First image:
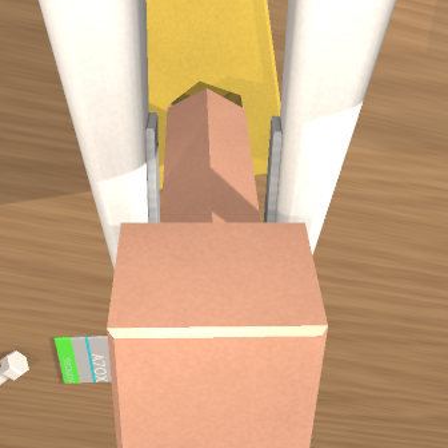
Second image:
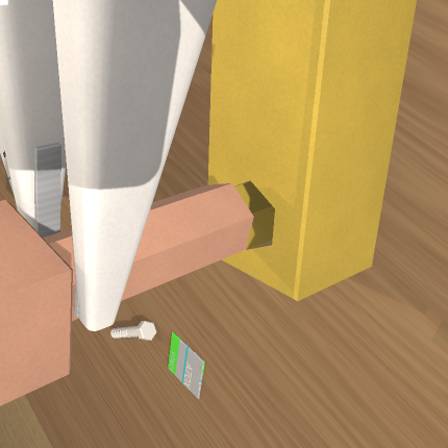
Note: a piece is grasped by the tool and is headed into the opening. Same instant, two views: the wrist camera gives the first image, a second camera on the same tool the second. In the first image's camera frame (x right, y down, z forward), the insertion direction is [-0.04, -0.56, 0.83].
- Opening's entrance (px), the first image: (207, 120)
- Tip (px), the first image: (206, 128)
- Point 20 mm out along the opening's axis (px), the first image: (207, 159)
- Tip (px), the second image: (225, 216)
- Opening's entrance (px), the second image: (248, 216)
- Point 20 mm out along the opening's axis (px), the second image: (196, 234)
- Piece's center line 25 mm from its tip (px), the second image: (156, 241)
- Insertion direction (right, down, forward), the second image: [0.85, -0.26, 0.45]
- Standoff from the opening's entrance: 9 mm
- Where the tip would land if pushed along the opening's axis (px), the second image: (249, 208)
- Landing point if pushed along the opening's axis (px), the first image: (206, 111)

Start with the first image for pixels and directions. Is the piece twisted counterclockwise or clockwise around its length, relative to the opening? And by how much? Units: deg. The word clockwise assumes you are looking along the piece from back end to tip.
11 degrees clockwise

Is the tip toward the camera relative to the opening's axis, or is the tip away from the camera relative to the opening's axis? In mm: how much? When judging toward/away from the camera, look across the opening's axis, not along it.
2 mm toward

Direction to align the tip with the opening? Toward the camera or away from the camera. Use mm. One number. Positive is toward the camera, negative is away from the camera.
-2

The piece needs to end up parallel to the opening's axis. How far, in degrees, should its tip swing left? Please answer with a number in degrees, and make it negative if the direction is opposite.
-1

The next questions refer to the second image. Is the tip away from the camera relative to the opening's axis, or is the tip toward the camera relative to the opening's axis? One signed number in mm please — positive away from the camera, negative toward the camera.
-1

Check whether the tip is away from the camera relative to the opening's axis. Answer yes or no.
No
